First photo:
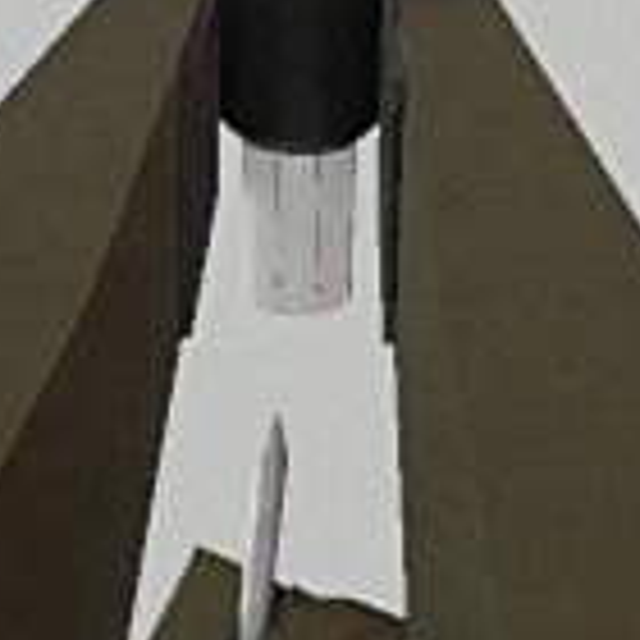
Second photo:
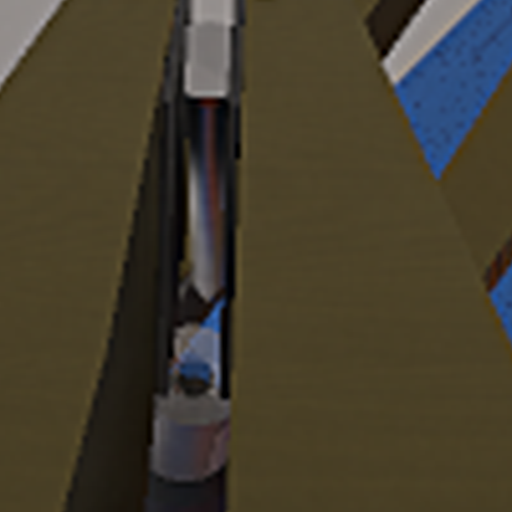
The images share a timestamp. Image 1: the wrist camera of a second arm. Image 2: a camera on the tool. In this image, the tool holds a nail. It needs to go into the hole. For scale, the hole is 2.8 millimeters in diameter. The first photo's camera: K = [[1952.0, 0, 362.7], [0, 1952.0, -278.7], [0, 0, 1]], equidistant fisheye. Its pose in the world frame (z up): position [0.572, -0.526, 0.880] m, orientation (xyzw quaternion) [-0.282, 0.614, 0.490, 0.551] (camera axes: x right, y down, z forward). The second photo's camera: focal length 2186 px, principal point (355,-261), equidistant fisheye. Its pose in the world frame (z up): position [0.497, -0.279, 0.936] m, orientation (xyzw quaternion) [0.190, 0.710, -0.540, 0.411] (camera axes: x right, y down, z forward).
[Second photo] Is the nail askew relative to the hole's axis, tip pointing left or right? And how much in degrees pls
right, 5.1 deg
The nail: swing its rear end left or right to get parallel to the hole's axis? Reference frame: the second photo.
right
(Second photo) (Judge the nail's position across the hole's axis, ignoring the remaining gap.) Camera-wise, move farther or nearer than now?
Nearer
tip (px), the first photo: (277,413)
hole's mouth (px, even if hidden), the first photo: (295,293)
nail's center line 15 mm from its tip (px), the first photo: (258,589)
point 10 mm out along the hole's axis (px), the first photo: (292,422)
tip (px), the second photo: (208,298)
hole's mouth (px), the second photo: (194,375)
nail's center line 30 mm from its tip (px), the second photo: (208,68)
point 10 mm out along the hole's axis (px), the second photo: (207,317)
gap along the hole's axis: 8 mm
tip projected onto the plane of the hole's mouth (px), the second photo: (197,346)
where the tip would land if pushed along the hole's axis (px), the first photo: (279,304)
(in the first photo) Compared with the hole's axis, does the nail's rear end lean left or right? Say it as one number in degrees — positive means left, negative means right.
+4.5
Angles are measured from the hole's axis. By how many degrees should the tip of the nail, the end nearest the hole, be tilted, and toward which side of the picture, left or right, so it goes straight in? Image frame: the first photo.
4.5° to the left
